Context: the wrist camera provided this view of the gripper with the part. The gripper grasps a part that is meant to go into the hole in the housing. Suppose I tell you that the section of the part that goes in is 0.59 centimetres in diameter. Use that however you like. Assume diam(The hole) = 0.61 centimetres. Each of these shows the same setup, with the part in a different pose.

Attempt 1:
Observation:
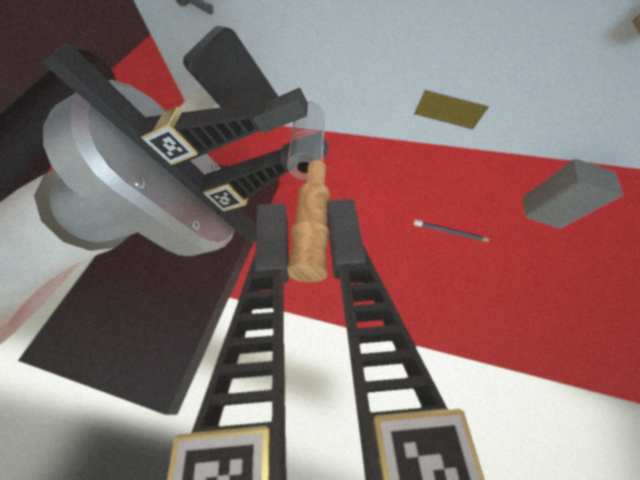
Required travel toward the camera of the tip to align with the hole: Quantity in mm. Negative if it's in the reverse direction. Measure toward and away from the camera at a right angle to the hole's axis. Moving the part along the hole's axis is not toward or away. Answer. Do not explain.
-9.5
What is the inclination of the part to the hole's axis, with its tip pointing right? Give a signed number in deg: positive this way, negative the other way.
+2

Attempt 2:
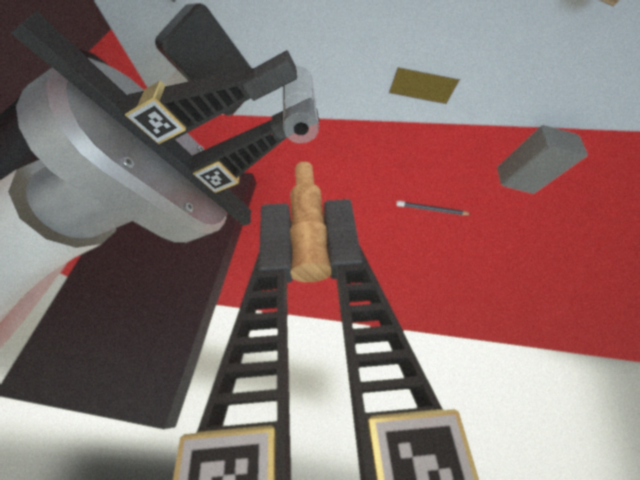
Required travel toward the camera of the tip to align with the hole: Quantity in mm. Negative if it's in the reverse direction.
0.0
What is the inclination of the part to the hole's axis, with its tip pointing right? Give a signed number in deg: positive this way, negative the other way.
0

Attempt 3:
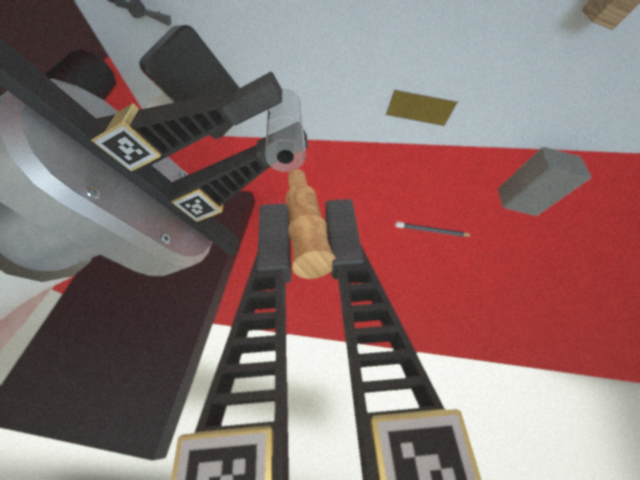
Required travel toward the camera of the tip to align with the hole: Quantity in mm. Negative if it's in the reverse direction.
+5.8
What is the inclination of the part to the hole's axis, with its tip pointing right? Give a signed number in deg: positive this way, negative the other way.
-5

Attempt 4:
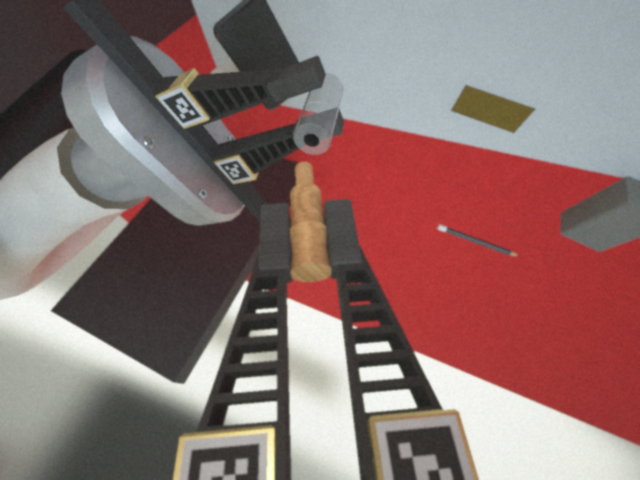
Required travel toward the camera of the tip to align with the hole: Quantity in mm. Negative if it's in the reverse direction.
+1.3
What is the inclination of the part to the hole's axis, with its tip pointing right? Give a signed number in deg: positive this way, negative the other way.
-15

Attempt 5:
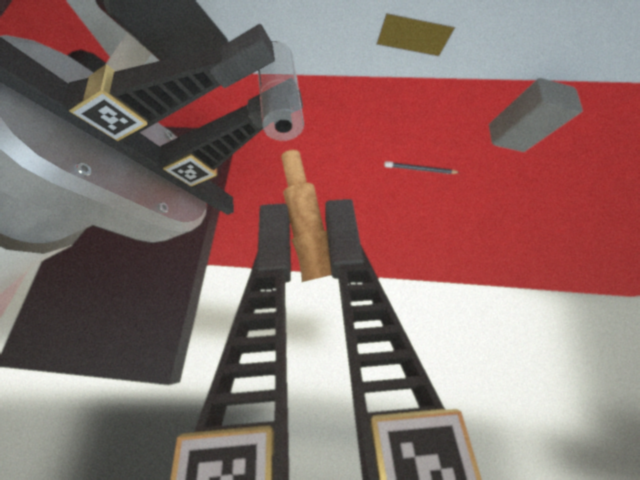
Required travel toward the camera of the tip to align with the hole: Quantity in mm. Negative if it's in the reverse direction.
+0.5
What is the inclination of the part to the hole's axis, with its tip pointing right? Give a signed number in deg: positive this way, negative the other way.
-6

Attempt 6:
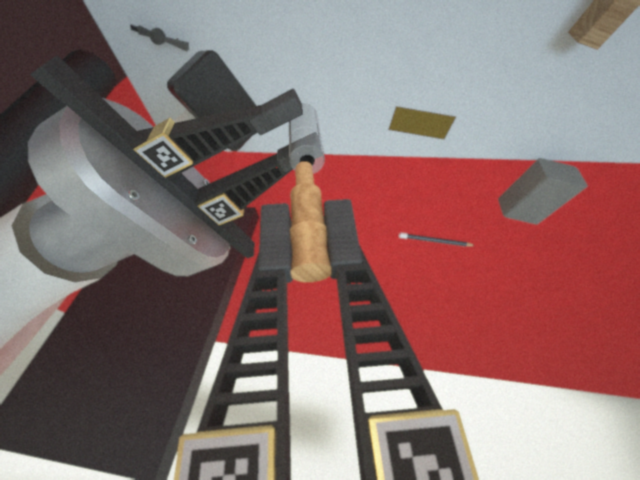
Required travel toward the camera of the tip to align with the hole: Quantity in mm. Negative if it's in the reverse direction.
-6.0

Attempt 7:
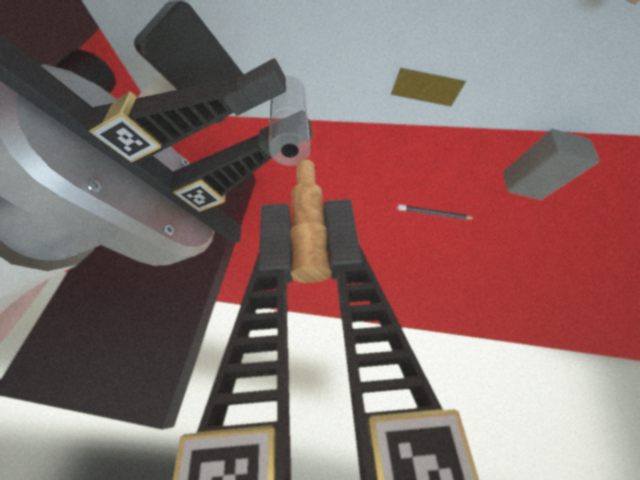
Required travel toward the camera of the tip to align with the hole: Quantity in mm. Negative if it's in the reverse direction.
+4.3
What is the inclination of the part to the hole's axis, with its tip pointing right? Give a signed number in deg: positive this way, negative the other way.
+1

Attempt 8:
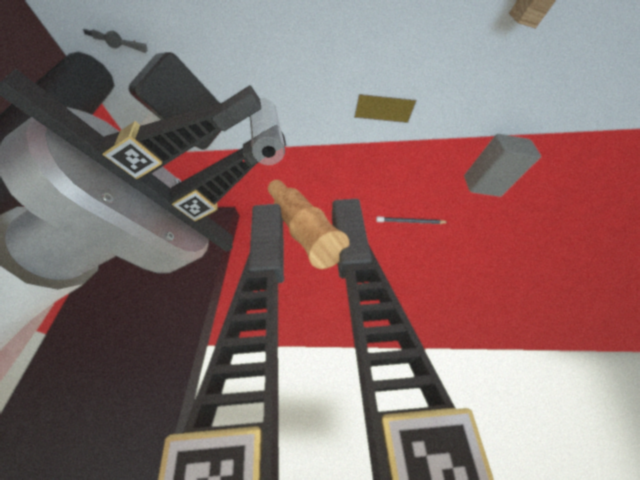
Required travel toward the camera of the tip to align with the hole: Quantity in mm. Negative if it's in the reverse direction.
-3.4
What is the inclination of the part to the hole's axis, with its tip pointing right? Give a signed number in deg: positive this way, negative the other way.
-16
